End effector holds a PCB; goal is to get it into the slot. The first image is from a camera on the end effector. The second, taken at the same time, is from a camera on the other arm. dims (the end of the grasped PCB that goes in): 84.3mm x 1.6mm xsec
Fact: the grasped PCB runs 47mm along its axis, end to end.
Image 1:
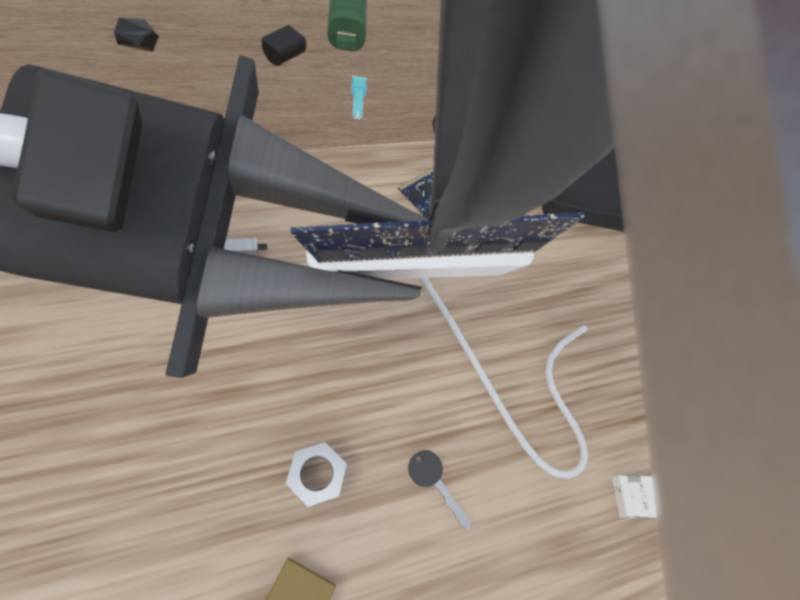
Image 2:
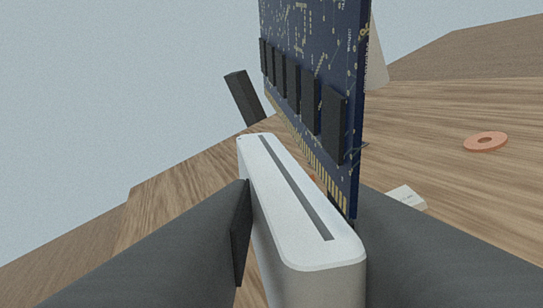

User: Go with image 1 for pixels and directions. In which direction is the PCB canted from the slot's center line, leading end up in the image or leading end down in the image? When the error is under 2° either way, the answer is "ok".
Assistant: ok
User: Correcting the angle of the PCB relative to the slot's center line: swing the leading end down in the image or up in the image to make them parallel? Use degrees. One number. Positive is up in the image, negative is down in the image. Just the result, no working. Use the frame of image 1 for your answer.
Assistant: 1
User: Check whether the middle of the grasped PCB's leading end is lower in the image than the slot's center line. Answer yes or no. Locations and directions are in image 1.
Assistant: yes
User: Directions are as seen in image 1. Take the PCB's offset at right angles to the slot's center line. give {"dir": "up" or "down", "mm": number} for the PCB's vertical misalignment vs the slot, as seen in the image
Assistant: {"dir": "down", "mm": 3.4}
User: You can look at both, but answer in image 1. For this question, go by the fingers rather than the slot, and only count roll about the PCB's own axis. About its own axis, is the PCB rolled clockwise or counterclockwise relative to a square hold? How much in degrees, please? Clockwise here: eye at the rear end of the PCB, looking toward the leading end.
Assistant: 0°
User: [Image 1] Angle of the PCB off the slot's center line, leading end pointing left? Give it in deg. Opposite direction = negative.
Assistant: -8
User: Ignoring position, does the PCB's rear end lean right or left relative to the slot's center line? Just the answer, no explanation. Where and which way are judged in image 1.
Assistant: left
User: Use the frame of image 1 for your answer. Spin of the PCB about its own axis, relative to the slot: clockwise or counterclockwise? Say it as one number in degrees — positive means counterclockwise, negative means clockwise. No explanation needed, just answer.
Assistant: 0
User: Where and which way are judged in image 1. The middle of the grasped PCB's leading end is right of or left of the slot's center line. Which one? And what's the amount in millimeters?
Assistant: 3.2 mm left
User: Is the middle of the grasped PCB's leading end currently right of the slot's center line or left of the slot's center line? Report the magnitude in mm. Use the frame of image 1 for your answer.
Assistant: 3.2 mm left
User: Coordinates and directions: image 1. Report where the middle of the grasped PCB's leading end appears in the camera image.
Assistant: [426, 256]
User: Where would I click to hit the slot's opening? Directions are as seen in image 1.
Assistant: [428, 253]
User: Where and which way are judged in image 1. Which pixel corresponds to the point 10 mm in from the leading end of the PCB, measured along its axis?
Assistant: [428, 250]
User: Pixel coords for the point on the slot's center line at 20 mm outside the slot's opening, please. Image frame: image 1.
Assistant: [439, 243]
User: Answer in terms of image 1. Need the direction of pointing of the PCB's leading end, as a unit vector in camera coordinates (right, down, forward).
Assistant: [0.00, 0.12, 0.99]
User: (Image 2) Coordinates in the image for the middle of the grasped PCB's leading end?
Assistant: [293, 134]
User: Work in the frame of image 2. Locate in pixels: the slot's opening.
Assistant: [281, 167]
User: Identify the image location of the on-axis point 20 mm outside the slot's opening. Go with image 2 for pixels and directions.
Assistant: [278, 103]
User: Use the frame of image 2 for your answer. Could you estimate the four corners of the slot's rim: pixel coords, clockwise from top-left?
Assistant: [257, 136], [262, 135], [332, 235], [322, 237]
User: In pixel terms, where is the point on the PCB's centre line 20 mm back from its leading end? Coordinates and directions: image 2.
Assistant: [291, 65]
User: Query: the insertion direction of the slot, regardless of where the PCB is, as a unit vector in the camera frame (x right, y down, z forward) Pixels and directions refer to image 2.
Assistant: [0.05, 0.95, 0.31]
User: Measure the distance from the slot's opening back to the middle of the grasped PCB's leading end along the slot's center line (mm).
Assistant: 11.3
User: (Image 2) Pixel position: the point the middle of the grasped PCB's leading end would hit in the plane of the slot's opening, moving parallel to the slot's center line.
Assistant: [294, 170]
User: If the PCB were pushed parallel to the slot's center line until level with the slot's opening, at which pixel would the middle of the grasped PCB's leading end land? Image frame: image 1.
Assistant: [420, 261]
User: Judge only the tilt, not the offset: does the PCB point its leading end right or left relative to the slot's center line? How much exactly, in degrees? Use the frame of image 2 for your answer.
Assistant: 0°
